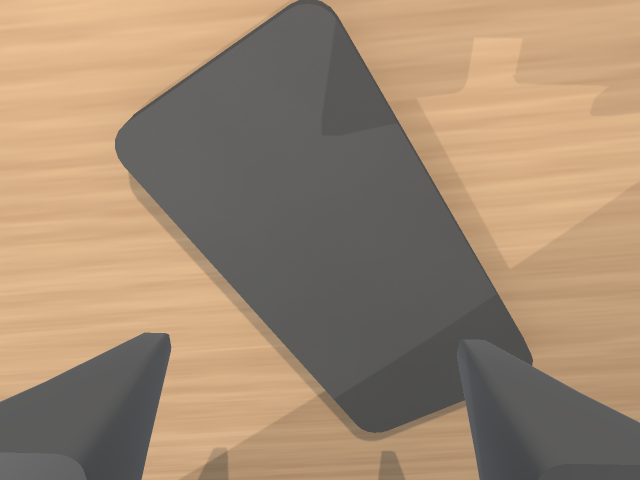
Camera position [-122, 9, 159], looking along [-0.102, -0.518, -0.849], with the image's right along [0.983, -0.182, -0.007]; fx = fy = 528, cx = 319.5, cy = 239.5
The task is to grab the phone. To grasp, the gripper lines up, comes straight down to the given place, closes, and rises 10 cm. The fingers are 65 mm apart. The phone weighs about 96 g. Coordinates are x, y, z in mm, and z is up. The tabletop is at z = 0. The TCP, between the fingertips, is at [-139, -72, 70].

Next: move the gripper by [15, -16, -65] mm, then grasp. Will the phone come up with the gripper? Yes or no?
No

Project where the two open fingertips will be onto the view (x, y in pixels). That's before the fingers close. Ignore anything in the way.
[274, 237] and [463, 241]

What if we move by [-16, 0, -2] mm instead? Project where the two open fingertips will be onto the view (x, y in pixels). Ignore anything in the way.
[107, 343] and [387, 349]

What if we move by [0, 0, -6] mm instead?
[176, 323] and [452, 329]
